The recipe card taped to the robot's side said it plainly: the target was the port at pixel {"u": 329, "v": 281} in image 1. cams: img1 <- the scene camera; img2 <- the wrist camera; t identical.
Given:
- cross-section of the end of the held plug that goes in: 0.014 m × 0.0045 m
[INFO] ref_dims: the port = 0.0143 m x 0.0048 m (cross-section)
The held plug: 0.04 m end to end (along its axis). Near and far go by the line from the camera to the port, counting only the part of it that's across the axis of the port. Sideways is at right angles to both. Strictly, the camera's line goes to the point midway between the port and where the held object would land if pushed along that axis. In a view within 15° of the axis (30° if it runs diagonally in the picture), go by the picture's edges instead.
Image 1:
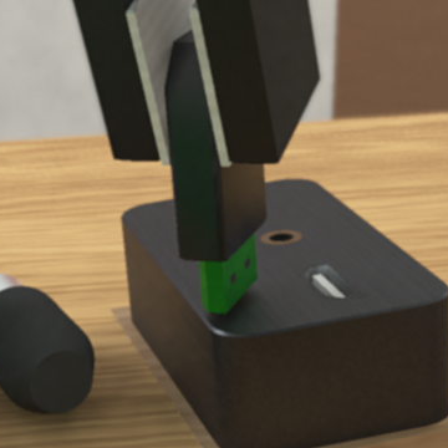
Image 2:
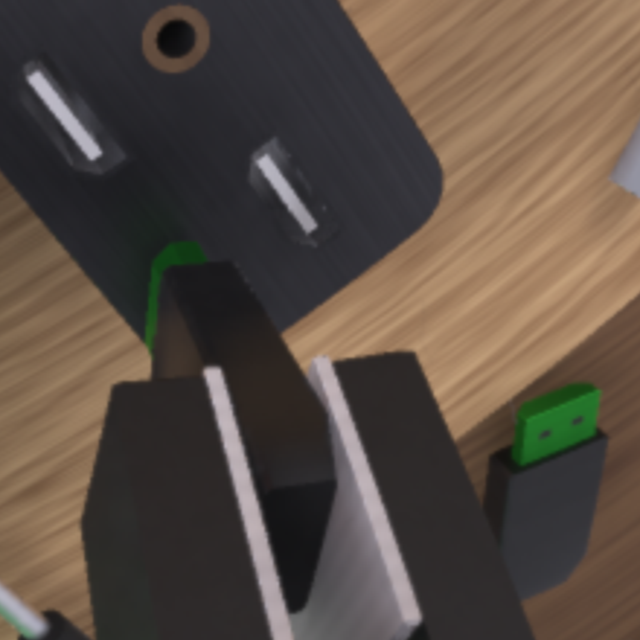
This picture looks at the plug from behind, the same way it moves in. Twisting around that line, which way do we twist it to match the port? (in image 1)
Counterclockwise.
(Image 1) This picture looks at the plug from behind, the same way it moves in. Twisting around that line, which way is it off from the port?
Clockwise.
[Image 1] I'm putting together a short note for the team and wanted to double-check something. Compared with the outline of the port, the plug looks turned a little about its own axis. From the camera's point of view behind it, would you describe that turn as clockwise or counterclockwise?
Clockwise
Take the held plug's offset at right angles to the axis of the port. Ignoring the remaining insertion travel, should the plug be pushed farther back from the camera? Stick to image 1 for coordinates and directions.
Yes.
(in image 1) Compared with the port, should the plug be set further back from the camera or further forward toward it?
Further back
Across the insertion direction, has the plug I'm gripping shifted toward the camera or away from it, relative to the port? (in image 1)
It has shifted toward the camera.
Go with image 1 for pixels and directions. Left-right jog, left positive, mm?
-15.3 mm
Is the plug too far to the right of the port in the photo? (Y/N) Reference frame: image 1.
N
